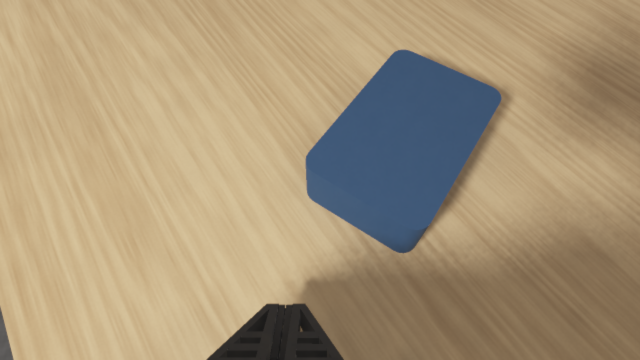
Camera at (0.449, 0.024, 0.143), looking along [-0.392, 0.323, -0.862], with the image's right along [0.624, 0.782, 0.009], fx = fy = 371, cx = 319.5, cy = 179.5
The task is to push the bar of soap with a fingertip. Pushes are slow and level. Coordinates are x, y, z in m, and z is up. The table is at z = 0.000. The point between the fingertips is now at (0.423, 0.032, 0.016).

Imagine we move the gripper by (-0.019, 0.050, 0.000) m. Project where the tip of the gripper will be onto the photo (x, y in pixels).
(361, 189)

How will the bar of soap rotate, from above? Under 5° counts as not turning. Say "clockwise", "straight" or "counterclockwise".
straight

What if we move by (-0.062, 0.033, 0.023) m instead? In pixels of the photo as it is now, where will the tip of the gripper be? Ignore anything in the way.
(254, 104)

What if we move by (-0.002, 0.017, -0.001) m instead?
(320, 274)
